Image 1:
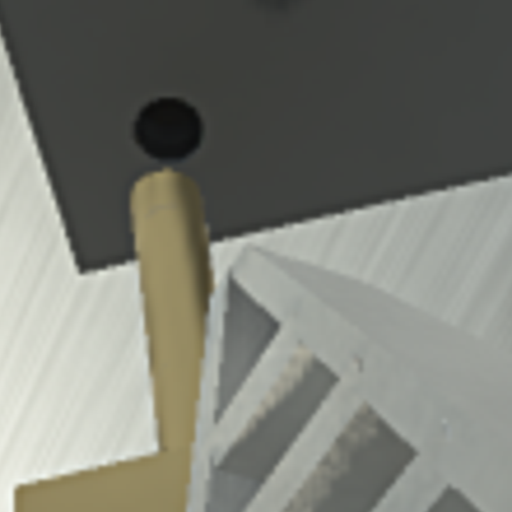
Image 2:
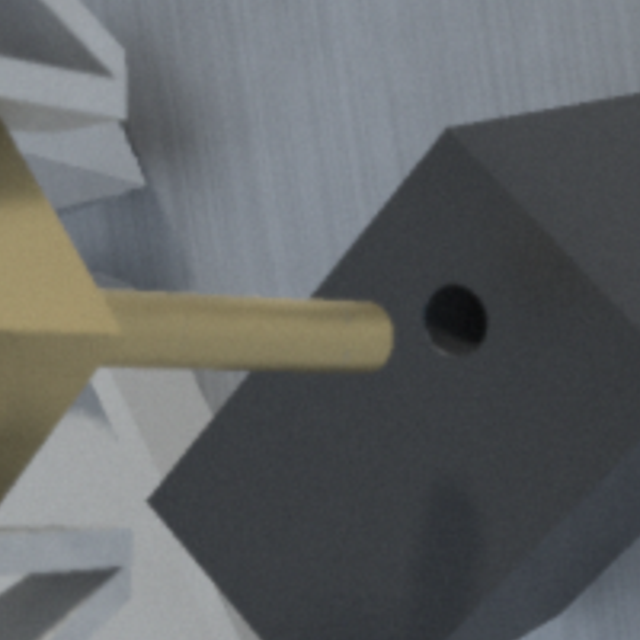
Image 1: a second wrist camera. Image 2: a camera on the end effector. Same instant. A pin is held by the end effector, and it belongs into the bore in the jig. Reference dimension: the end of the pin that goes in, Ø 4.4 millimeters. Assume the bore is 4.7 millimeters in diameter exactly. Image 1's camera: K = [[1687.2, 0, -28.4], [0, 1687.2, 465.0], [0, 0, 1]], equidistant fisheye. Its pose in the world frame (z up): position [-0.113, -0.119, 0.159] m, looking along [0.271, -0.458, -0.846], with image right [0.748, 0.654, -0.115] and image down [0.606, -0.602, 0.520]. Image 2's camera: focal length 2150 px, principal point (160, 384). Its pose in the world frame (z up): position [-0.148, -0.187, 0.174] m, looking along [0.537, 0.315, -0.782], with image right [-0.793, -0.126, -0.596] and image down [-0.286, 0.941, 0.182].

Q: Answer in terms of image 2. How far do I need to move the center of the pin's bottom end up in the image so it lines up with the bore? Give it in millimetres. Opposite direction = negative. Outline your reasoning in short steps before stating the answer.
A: Tip at (366, 337), bore at (454, 320)
Gap along the axis ≈ 10.7 mm
Pushed straight in, it lands at (451, 310)
Its miss has a component of 10.6 px up in the image
Scale that way ≈ 15.21 px/mm
Offset = 10.6 / 15.21 = 0.7 mm
Answer: -0.7
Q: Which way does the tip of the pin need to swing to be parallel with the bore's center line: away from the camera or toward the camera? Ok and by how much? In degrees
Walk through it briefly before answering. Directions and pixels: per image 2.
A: Tip at (366, 337)
20 mm back along its center line: (117, 328)
If it were straight, that would be at (175, 398)
The difference has a component of 43.2 px away from the camera
At about 14.14 px/mm, that's 43.2 / 14.14 = 3.1 mm
Its rear end leans asin(3.1 / 20) = 9° that way, so its tip points toward the camera
Answer: away, 9 degrees
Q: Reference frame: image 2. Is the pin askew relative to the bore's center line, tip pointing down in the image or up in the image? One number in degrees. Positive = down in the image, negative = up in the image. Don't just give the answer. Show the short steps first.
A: Tip at (366, 337)
20 mm back along its center line: (117, 328)
If it were straight, that would be at (175, 398)
The difference has a component of 85.0 px up in the image
At about 18.11 px/mm, that's 85.0 / 18.11 = 4.7 mm
Its rear end leans asin(4.7 / 20) = 14° that way, so its tip points down in the image
Answer: 14
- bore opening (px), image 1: (169, 130)
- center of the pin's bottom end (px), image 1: (165, 199)
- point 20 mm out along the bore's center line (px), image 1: (165, 249)
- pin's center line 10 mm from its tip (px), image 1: (180, 304)
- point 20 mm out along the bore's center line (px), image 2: (287, 375)
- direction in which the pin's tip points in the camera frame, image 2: [0.76, 0.01, 0.65]
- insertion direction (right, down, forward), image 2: [0.60, -0.18, 0.78]
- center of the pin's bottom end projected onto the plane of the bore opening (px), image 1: (167, 139)
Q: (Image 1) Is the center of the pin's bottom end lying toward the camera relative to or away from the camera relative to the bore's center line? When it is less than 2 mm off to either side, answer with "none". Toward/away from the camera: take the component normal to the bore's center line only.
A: none
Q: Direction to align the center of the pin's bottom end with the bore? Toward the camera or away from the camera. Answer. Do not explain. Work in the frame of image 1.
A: toward
